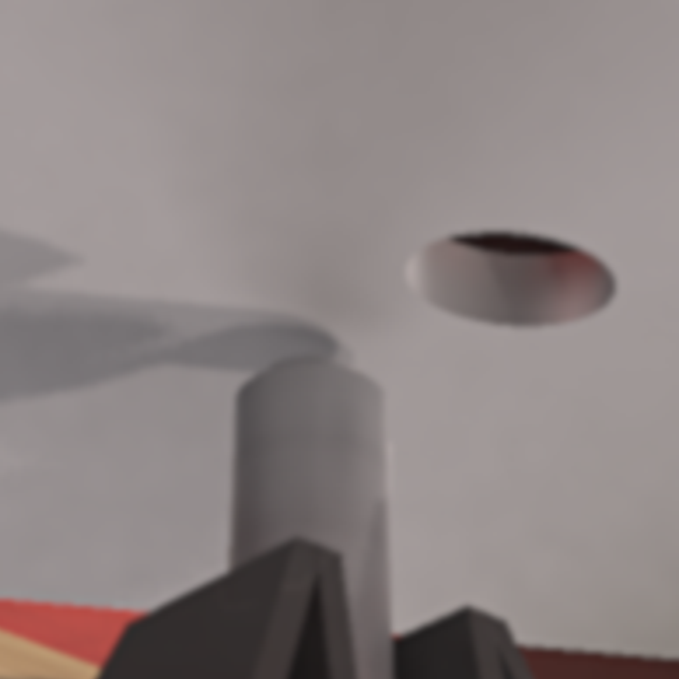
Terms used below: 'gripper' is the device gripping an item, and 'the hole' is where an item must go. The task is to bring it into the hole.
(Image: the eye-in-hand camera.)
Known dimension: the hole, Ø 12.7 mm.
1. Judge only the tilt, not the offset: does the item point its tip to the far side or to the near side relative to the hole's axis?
far side
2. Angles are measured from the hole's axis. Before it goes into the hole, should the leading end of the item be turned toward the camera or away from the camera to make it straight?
toward
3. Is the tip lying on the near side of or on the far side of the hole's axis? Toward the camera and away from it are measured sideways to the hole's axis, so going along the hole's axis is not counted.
far side
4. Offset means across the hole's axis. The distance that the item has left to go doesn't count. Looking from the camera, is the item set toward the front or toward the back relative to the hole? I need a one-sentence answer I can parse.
It is set toward the back.
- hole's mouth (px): (510,281)
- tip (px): (311,379)
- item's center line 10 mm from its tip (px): (309,520)
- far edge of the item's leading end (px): (311,404)
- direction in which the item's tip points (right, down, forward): [0.01, -0.77, 0.63]
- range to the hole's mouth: 12.7 cm
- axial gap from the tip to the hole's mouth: 2.4 mm
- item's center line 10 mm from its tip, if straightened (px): (293,527)
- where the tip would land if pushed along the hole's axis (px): (315,346)
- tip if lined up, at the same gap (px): (508,316)
